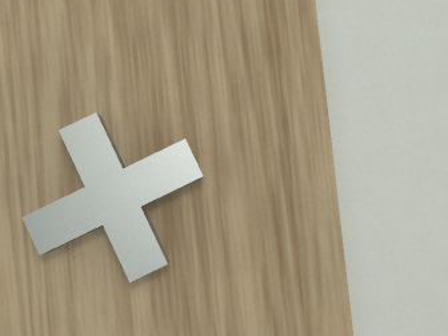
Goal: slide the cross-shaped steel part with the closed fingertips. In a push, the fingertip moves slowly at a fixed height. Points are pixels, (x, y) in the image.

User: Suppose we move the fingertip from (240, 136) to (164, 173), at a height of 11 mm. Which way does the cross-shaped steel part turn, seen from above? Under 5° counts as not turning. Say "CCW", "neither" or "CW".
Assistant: neither
